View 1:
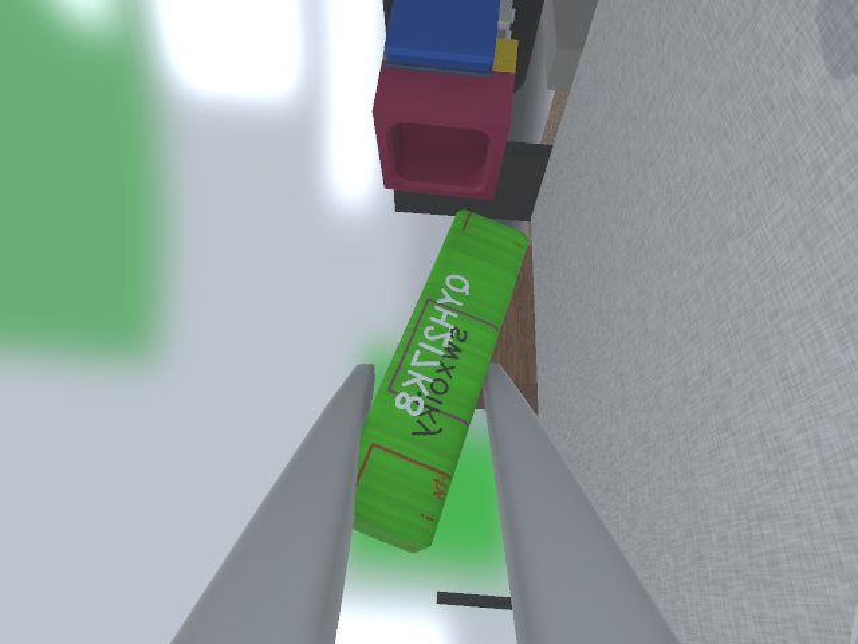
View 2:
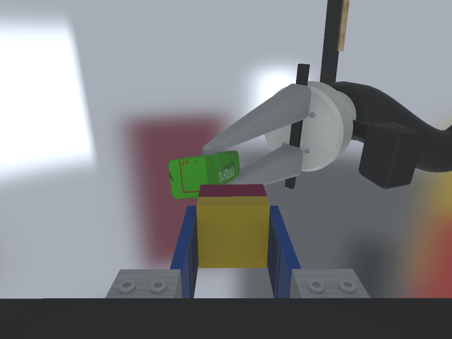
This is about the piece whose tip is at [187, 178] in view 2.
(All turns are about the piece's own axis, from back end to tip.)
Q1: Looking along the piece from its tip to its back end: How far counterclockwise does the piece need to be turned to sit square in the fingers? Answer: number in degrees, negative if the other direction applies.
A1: -11.8

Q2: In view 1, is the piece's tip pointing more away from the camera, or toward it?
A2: Away

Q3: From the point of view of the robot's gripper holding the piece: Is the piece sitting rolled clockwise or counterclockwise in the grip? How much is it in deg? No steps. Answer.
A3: Clockwise, 11.8°

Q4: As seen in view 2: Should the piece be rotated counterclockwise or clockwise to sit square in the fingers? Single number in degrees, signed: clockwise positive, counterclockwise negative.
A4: 11.8

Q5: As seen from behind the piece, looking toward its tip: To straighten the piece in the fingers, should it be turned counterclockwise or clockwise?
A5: Counterclockwise
